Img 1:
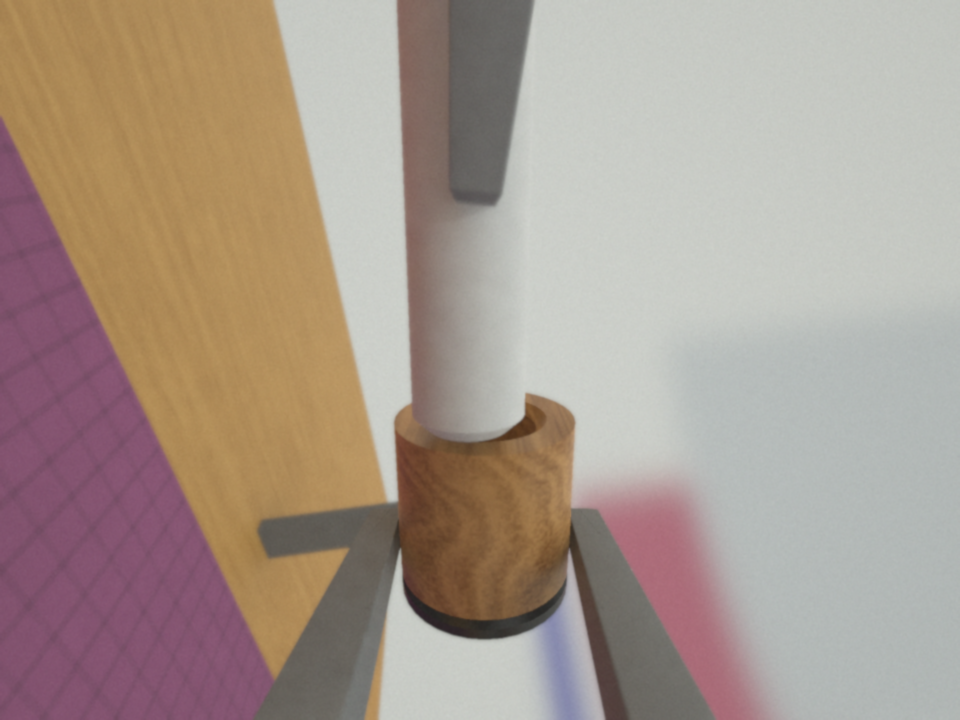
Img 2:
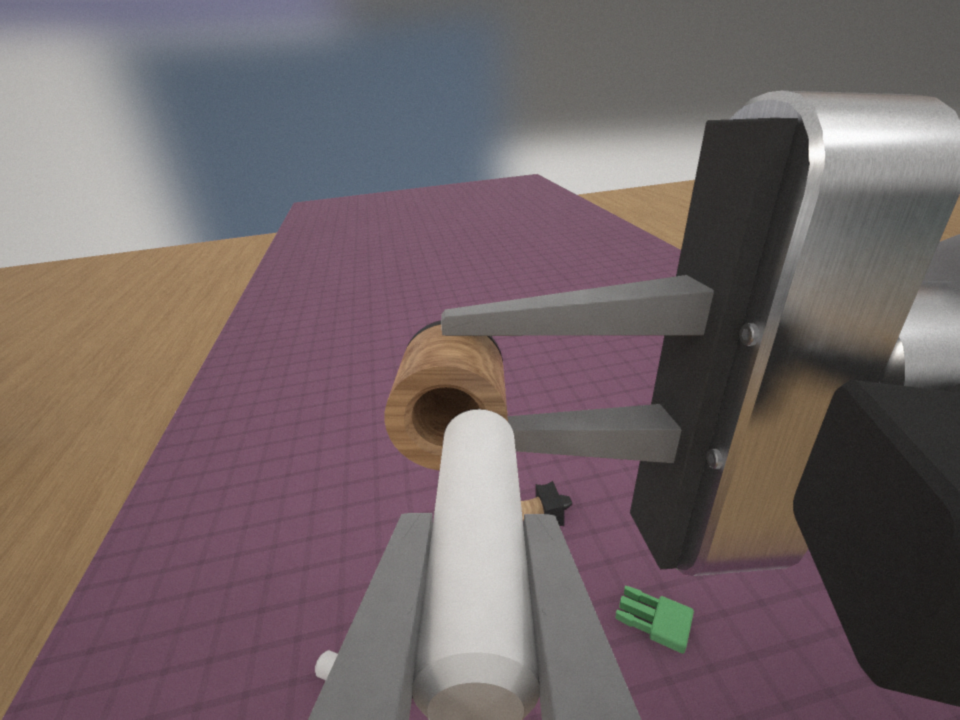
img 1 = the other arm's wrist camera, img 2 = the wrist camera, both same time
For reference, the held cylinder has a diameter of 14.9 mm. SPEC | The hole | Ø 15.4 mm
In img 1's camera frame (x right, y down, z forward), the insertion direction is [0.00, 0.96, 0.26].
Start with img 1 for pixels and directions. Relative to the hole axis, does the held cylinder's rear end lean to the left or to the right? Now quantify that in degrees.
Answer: 0 degrees
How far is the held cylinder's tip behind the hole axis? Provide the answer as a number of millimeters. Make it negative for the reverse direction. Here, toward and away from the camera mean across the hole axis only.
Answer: -7.1
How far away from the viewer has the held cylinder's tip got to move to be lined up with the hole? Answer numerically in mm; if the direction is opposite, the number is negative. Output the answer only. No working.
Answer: +7.1
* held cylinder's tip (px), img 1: (468, 425)
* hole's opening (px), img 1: (484, 416)
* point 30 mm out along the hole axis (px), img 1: (484, 204)
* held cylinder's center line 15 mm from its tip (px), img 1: (468, 313)
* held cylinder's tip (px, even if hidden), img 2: (479, 434)
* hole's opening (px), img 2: (446, 421)
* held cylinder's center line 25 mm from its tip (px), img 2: (478, 517)
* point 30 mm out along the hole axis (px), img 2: (433, 523)
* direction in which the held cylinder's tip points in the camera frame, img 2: [0.00, -0.44, 0.90]
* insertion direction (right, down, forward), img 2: [0.00, -0.44, 0.90]
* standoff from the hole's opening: 1.5 mm
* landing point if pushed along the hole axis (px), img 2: (479, 430)
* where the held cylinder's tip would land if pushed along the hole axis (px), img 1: (468, 435)
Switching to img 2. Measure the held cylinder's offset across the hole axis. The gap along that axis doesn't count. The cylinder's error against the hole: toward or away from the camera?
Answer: Away
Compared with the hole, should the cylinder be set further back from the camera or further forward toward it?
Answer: Further forward
